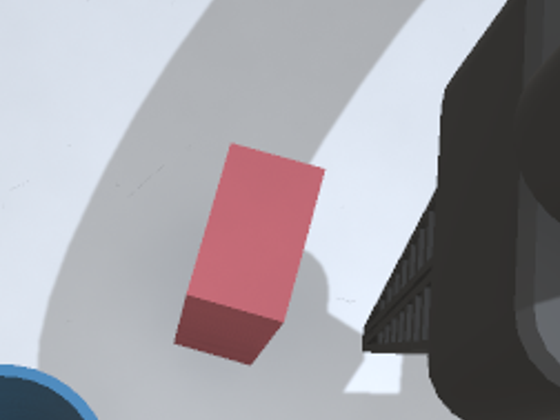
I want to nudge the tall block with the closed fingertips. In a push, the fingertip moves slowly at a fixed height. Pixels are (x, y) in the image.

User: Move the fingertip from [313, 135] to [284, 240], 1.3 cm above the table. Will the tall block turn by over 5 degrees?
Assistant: Yes.
